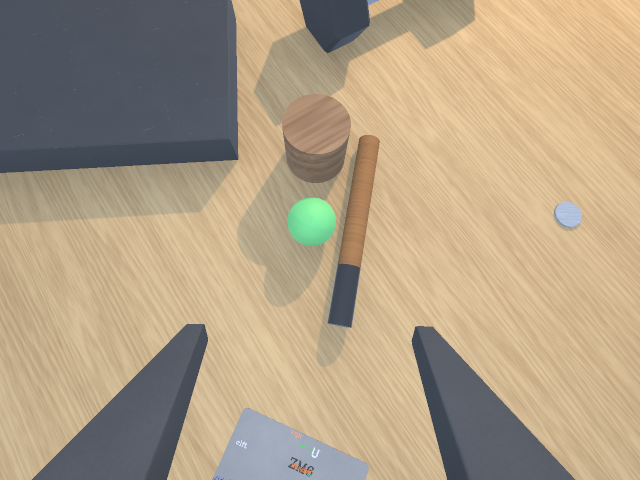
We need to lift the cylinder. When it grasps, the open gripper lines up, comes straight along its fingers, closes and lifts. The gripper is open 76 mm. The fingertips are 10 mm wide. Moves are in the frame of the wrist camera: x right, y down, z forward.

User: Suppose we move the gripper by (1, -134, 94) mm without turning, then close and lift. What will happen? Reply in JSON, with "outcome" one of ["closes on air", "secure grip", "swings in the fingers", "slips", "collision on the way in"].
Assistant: {"outcome": "closes on air"}

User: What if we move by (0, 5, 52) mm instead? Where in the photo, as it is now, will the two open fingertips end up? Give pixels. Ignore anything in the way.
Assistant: (239, 314) and (386, 316)

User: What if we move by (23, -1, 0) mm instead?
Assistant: (269, 327) and (475, 329)
